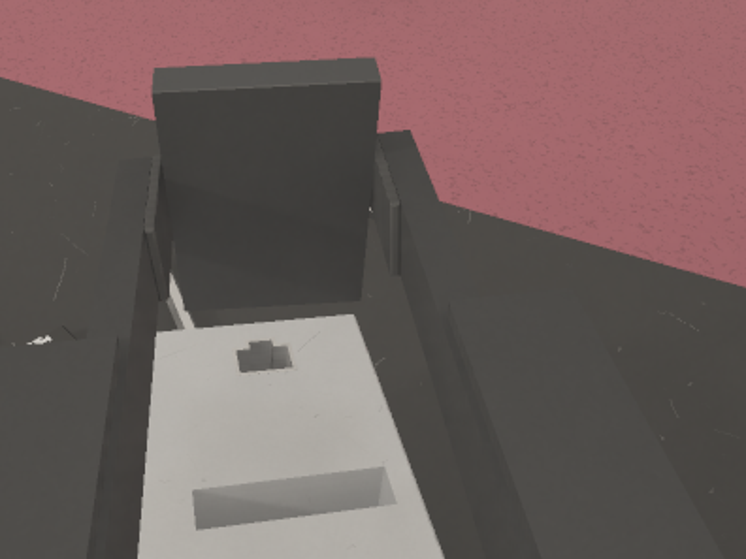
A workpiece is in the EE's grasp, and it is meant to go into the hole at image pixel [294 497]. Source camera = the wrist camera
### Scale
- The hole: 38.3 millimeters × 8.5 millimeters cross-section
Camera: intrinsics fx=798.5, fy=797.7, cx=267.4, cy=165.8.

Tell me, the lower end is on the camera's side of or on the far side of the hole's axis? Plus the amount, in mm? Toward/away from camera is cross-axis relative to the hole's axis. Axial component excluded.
31.3 mm to the far side

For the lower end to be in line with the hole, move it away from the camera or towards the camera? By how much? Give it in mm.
31.3 mm towards

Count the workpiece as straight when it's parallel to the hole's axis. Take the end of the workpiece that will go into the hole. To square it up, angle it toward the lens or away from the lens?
Toward the lens

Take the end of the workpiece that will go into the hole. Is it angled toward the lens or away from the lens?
Away from the lens

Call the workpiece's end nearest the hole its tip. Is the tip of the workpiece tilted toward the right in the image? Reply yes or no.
yes

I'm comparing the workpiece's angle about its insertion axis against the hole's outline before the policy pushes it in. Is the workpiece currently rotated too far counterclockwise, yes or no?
No.

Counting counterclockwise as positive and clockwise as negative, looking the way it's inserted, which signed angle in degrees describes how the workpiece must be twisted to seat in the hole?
6.0°
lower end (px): x=271, y=294
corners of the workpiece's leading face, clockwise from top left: x=184, y=286, x=356, y=276, x=360, y=301, x=184, y=312
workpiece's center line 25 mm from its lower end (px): x=269, y=211
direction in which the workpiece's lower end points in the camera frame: [0.02, 0.73, 0.68]
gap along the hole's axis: 23.2 mm
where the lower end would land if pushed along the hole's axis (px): x=268, y=372
